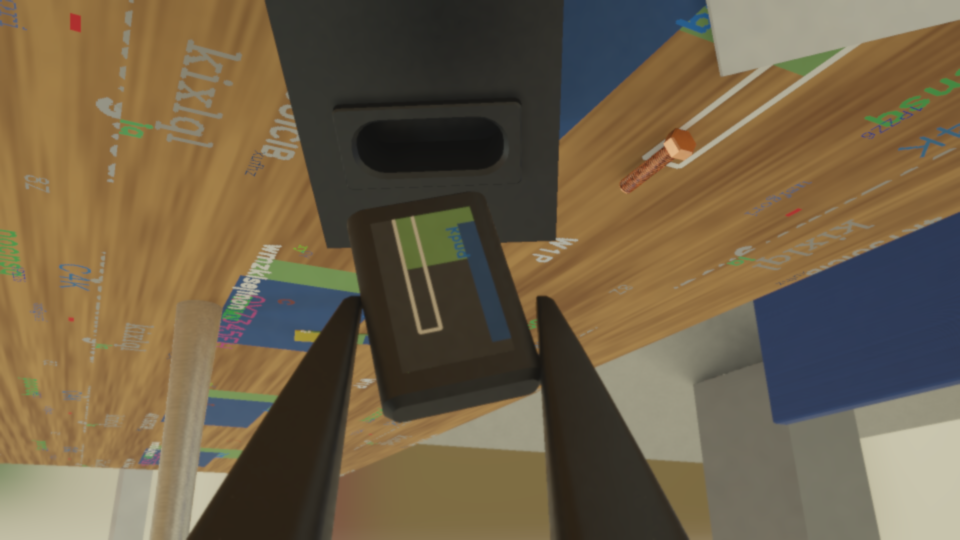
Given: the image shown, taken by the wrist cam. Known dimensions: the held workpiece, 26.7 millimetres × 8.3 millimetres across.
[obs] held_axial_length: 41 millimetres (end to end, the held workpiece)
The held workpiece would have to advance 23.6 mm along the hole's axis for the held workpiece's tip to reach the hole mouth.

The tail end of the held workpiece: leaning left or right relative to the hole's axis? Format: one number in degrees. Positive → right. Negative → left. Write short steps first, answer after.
Tip at (416,210)
30 mm back along its center line: (450,341)
If it were straight, that would be at (404,327)
The difference has a component of 47.8 px right
At about 6.06 px/mm, that's 47.8 / 6.06 = 7.9 mm
Its tail end leans asin(7.9 / 30) = 15° that way, so its tip points left
Answer: 15
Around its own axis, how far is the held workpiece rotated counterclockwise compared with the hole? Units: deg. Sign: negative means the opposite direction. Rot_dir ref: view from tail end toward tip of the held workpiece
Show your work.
Across its tip, its midline runs from (353,220) to (476,199)
Matched to the hole, that would run from (354,222) to (476,197)
So it's rolled about 3° clockwise
Answer: -3
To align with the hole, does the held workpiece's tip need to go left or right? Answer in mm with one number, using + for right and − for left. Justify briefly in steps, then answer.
Tip at (416,210), hole at (430,148)
Gap along the axis ≈ 23.6 mm
Pushed straight in, it lands at (422,139)
Its miss has a component of 8.1 px left
Scale that way ≈ 4.68 px/mm
Offset = 8.1 / 4.68 = 1.7 mm
Answer: 1.7
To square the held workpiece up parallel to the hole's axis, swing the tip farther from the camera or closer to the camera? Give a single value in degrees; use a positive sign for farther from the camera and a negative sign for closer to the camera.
8
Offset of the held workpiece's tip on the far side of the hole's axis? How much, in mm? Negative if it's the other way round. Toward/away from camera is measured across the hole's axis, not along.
-2.3
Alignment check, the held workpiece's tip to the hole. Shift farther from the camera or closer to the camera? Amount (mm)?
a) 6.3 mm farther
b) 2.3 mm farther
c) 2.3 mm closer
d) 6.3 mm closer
b
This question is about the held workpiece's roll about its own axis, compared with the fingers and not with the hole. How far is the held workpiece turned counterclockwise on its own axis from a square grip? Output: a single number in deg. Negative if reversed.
-1
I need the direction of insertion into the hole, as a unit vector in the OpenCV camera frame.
[0.00, -0.70, 0.72]
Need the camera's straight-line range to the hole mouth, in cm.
16.6 cm
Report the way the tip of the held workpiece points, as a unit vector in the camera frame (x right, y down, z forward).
[-0.24, -0.78, 0.57]
